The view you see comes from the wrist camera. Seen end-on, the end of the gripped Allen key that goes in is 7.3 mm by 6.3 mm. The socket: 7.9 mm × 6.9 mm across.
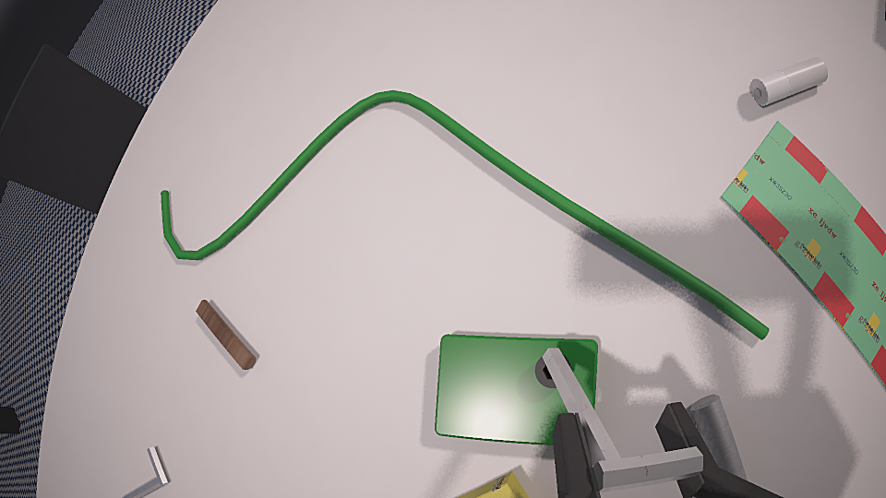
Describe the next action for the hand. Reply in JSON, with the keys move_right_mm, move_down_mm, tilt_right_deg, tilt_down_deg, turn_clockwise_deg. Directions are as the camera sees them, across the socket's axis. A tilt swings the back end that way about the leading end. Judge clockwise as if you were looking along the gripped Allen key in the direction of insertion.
{"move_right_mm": -0.1, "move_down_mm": 5.4, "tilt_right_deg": -14, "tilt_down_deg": -26, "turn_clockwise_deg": 0}
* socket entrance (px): (553, 370)
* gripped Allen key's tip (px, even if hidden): (552, 355)
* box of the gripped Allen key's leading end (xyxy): [543, 348, 560, 363]
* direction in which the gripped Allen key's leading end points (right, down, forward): [-0.01, -0.21, 0.98]
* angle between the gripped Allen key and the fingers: 17 deg
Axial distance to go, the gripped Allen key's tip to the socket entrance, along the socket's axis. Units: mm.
Unclear from nearly end-on: probably 9 to 26 mm. A side view would settle it.
